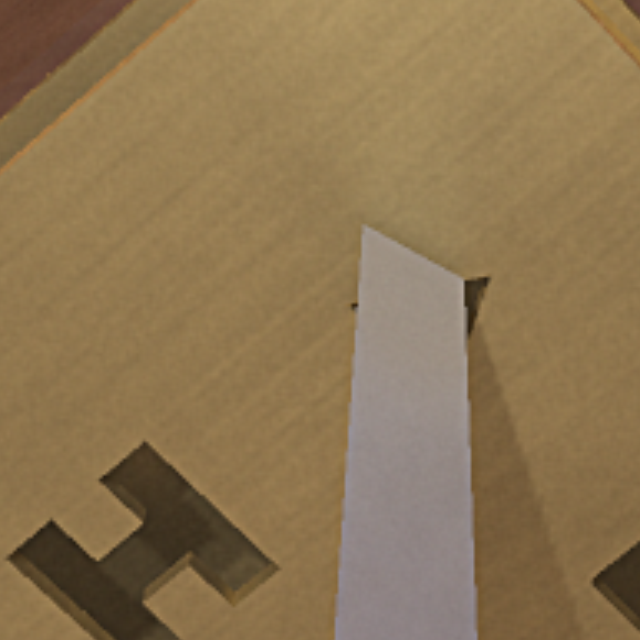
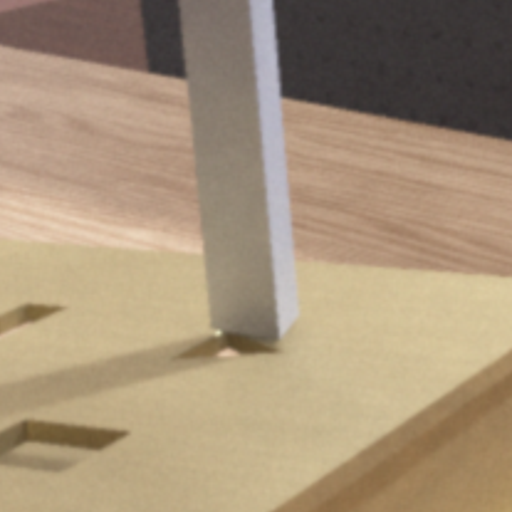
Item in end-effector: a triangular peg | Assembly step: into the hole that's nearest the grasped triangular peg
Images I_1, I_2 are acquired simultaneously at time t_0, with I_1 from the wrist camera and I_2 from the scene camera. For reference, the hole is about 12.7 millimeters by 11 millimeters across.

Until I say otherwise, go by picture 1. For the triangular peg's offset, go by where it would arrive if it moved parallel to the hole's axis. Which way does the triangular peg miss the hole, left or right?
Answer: left
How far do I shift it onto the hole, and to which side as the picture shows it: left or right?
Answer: 2.7 mm to the right
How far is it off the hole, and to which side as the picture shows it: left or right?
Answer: 2.7 mm to the left
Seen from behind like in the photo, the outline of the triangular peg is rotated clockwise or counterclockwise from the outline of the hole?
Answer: clockwise
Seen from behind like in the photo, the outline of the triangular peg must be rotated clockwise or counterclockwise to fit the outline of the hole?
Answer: counterclockwise
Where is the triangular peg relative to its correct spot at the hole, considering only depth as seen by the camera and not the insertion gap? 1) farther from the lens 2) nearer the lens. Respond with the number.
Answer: 2
